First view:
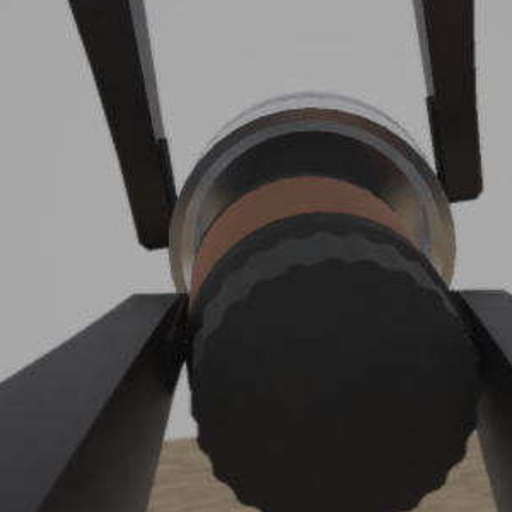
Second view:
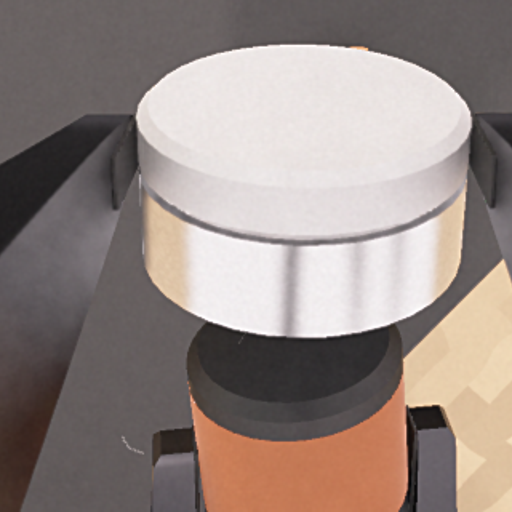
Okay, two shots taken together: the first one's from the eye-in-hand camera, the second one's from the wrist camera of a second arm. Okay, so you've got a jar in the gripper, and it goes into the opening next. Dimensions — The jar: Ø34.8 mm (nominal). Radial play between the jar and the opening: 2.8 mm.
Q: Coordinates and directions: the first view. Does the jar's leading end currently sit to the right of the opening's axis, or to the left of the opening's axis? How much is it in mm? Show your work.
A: Leading end at (305, 281), opening at (312, 251)
Gap along the axis ≈ 17.8 mm
Pushed straight in, it lands at (306, 252)
Its miss has a component of 6.4 px to the left
Scale that way ≈ 5.95 px/mm
Offset = 6.4 / 5.95 = 1.1 mm
Final answer: Left, 1.1 mm

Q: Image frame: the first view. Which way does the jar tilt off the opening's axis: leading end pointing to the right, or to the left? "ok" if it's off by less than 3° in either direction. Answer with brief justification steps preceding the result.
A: Leading end at (305, 281)
30 mm back along its center line: (323, 346)
If it were straight, that would be at (303, 347)
The difference has a component of 19.9 px to the right
At about 7.83 px/mm, that's 19.9 / 7.83 = 2.5 mm
Its back end leans asin(2.5 / 30) = 5° that way, so its leading end points to the left
Final answer: Left
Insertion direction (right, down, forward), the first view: [-0.01, -0.24, 0.97]
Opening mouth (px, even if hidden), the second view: (302, 242)
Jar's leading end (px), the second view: (293, 338)
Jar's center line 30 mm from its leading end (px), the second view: (306, 483)
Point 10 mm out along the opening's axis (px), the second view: (301, 297)
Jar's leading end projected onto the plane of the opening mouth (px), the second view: (295, 242)
